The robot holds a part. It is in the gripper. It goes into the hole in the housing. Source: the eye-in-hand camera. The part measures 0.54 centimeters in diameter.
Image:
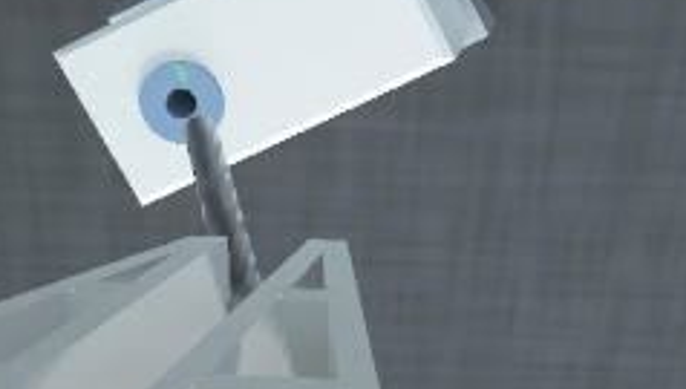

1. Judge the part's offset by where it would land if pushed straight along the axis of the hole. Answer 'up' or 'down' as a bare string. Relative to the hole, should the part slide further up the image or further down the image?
down
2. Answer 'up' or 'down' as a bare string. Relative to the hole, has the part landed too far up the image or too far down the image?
up
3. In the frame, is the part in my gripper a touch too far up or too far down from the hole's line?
up
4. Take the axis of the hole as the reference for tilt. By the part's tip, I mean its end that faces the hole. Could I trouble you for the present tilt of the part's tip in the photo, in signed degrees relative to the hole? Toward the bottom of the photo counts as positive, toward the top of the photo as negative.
-15°
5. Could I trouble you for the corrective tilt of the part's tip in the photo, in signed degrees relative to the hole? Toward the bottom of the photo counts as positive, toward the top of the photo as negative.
+15°
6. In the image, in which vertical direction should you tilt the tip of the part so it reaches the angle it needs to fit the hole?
Down
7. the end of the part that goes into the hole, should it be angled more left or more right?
right
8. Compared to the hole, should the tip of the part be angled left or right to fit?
Right.
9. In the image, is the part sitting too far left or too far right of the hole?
Right
